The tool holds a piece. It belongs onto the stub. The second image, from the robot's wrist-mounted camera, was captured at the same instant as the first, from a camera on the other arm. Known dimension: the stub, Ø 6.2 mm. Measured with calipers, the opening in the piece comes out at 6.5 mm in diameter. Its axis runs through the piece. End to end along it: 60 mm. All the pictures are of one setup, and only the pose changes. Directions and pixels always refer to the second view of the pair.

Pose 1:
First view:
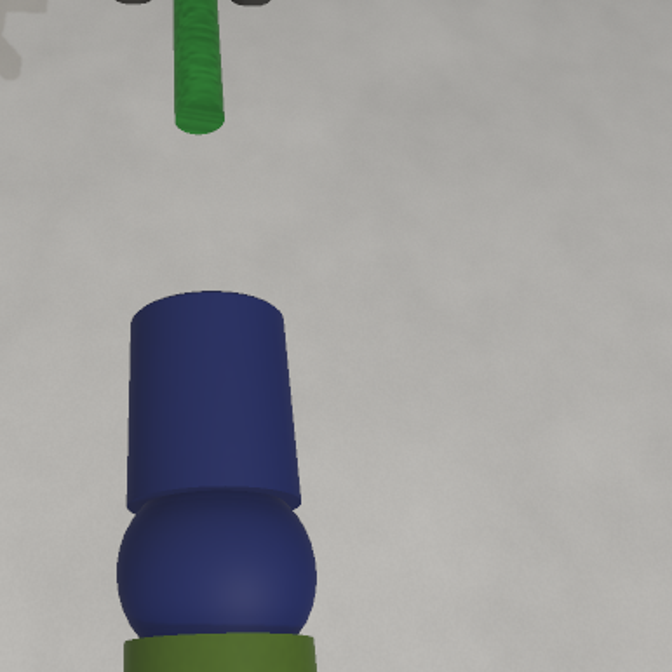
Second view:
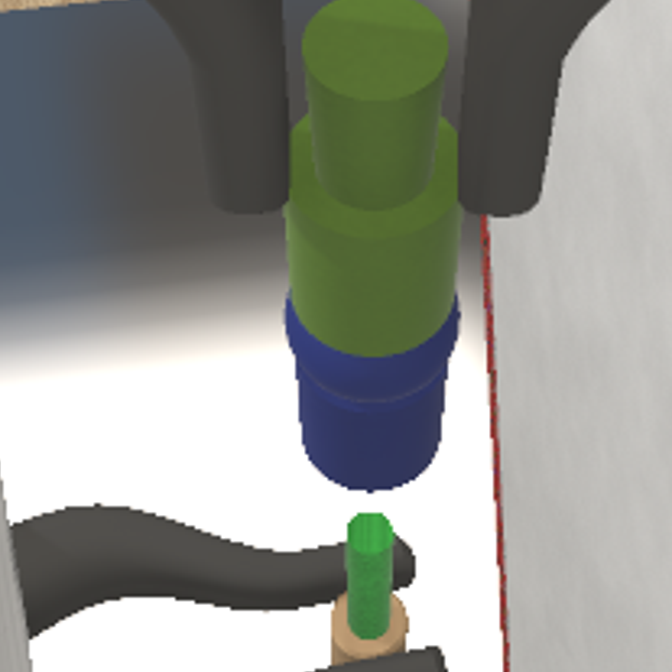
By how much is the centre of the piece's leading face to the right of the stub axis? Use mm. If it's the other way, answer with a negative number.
0.0

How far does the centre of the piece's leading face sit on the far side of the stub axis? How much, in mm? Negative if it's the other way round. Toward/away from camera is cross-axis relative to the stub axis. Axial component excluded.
0.0
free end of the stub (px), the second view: (369, 532)

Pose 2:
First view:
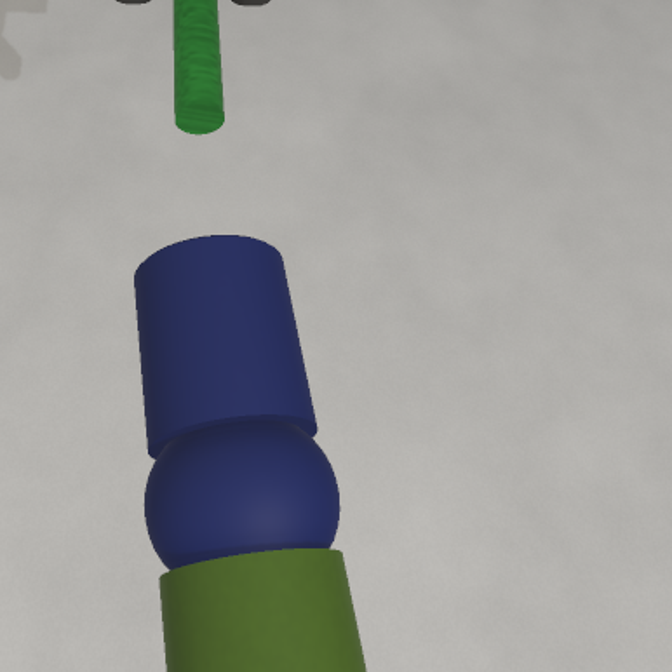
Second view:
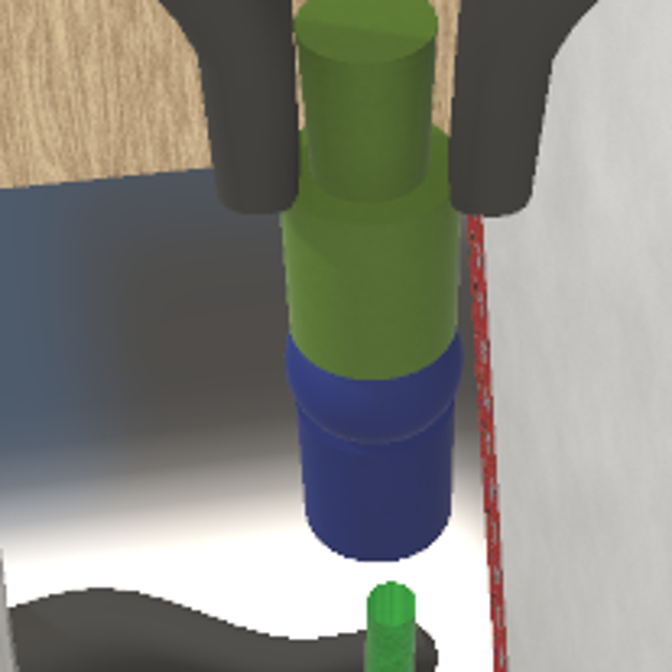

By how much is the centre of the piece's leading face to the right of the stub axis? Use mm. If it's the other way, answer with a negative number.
-1.9

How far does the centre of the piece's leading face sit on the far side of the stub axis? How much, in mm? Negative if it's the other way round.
-0.3
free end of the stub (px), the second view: (392, 603)

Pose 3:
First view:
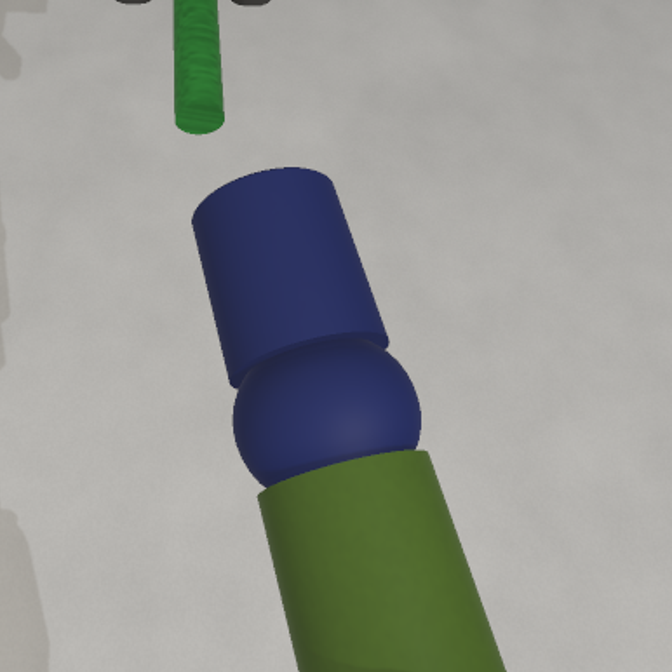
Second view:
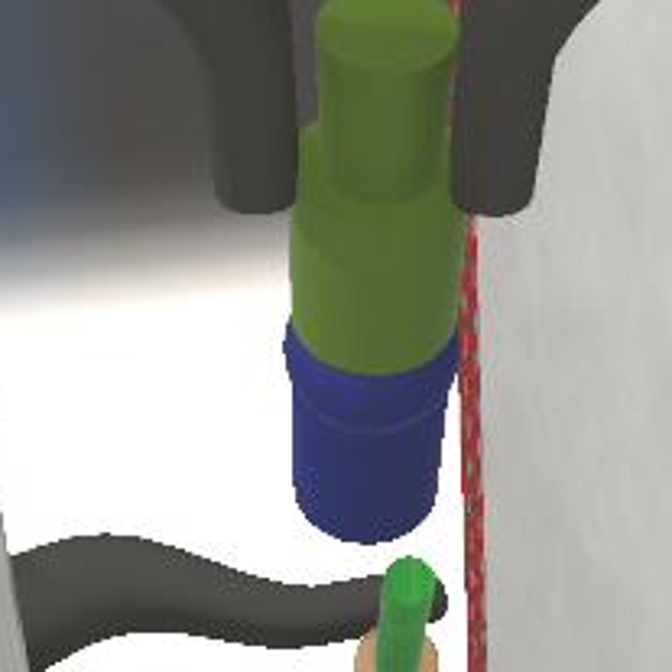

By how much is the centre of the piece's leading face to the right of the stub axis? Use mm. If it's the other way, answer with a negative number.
-6.1

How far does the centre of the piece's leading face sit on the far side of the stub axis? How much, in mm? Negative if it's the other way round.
4.4
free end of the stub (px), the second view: (409, 580)

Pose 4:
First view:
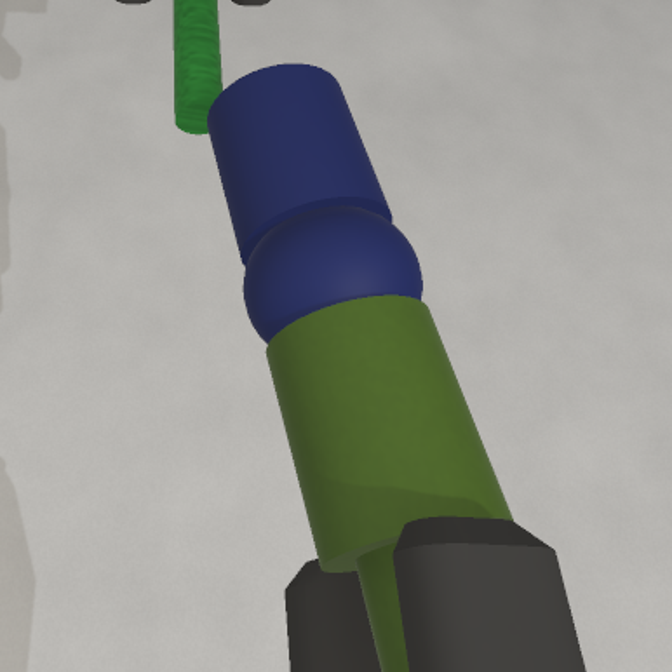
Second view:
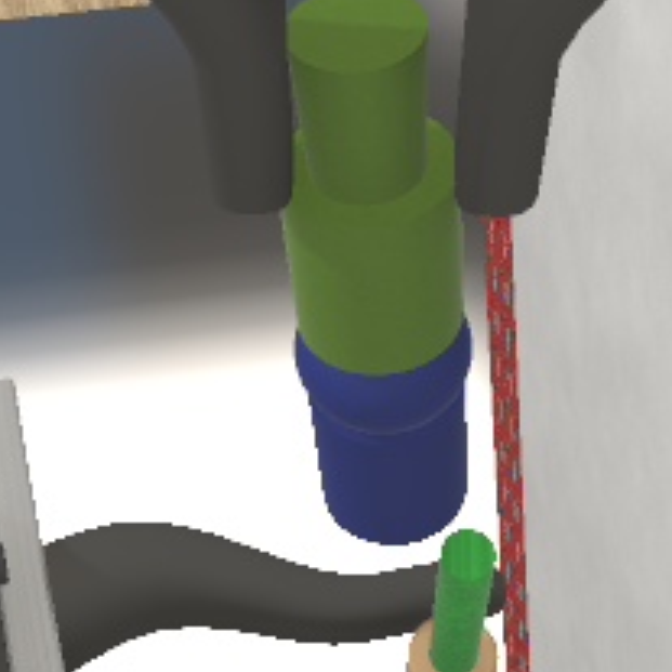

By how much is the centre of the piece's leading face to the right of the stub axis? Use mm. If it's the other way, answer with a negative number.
-8.6

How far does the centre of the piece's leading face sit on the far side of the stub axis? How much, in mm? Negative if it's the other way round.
5.7
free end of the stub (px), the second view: (468, 554)

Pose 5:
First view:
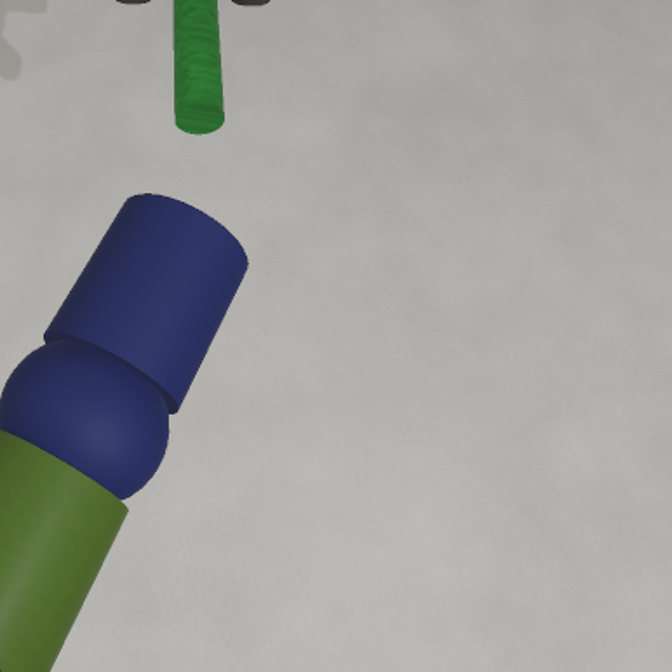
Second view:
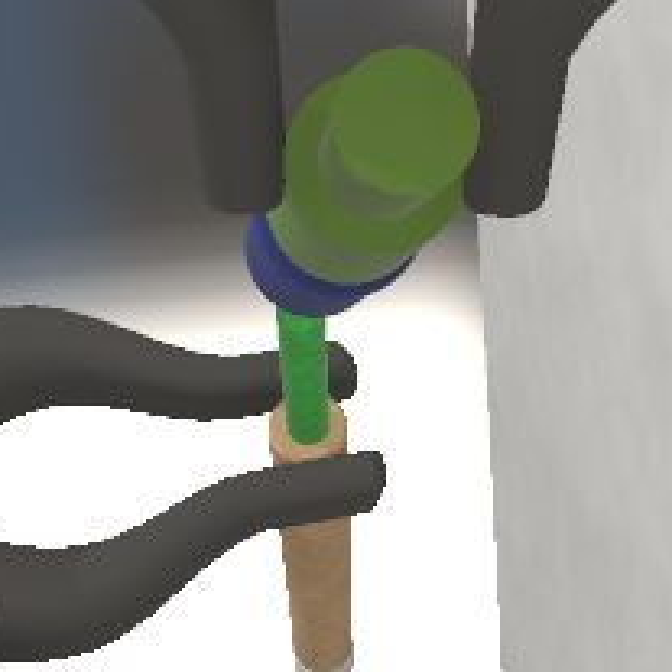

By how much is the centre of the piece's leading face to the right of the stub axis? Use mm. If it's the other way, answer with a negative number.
2.0

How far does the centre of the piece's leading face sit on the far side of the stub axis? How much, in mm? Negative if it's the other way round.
-1.6
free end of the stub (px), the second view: (300, 311)
